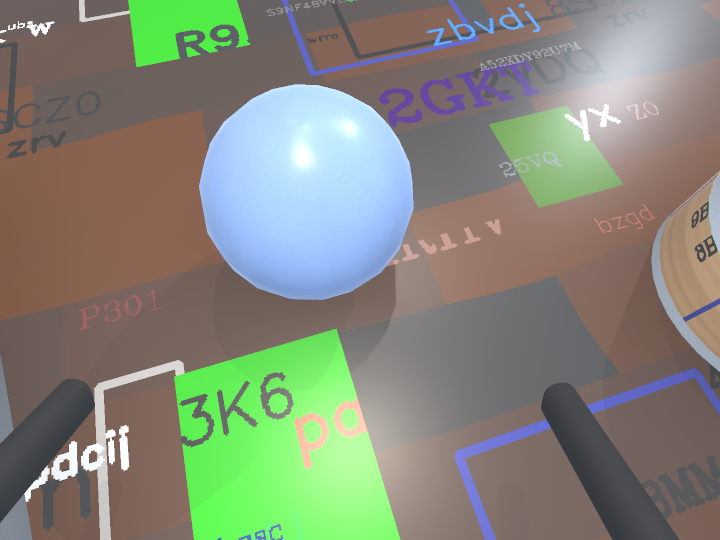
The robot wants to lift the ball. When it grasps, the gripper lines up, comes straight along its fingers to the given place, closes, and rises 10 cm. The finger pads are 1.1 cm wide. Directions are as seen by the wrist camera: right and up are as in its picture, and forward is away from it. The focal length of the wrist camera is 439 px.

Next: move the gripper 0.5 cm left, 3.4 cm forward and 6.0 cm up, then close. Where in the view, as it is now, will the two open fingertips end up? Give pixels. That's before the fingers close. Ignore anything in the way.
(144, 175) and (481, 178)

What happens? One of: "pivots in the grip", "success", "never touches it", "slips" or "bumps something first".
success
